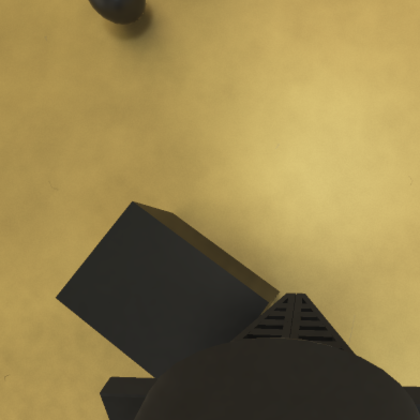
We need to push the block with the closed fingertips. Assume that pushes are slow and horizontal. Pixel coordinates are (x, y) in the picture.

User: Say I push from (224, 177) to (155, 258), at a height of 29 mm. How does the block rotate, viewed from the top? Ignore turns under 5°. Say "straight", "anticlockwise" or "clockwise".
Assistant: anticlockwise
